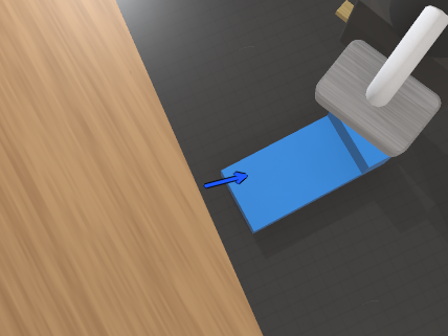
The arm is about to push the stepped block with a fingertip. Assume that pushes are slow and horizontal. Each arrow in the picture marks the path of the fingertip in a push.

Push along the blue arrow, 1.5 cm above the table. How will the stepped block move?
It slides along with almost no turn.
